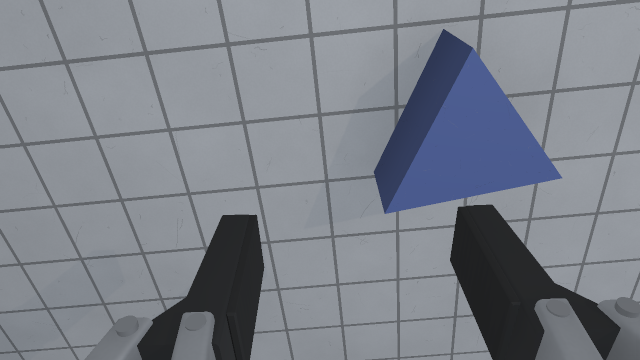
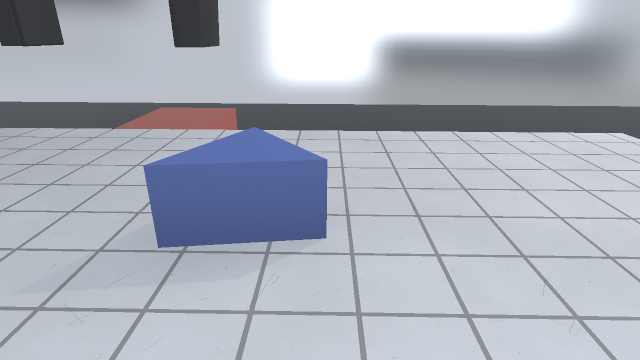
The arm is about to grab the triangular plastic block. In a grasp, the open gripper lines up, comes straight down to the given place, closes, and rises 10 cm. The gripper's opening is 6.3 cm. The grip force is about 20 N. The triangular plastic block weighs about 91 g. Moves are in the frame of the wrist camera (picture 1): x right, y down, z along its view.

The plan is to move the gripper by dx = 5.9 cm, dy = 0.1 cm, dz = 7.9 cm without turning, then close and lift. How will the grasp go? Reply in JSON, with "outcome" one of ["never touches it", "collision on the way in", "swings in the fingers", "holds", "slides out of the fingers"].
{"outcome": "never touches it"}

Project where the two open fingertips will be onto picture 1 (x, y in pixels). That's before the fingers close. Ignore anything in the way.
(395, 221) and (516, 216)

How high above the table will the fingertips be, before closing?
1.9 cm

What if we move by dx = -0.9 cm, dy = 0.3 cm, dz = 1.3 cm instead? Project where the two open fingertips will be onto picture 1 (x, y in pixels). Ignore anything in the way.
(240, 243) and (415, 236)

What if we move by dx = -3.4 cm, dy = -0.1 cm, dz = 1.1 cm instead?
(170, 235) and (347, 228)

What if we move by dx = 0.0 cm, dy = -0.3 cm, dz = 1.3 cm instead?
(266, 228) and (441, 221)

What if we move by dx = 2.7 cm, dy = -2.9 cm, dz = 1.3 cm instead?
(340, 156) and (515, 148)
